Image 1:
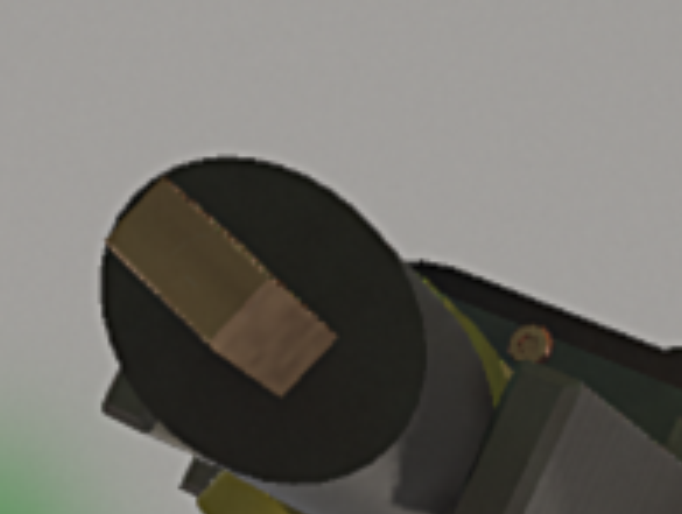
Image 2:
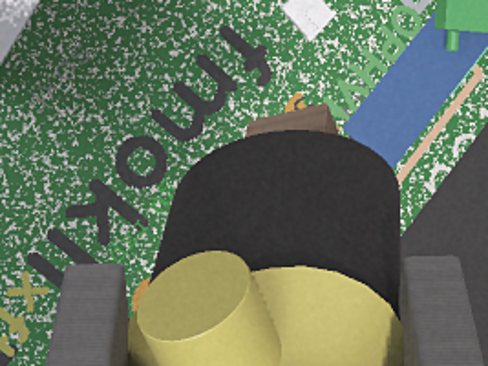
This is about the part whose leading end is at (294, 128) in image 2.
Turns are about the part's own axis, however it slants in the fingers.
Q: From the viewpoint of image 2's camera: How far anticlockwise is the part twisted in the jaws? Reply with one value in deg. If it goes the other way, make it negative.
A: 19

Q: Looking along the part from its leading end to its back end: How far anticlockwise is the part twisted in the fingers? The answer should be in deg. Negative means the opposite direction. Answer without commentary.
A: -19
